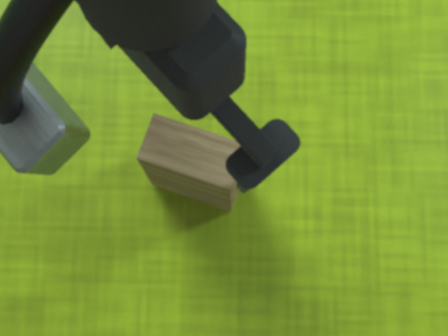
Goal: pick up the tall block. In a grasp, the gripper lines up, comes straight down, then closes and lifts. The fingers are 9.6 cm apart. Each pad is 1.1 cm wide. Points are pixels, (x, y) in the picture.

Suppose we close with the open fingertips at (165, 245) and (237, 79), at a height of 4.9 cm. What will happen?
It's held firmly, and lifts cleanly.
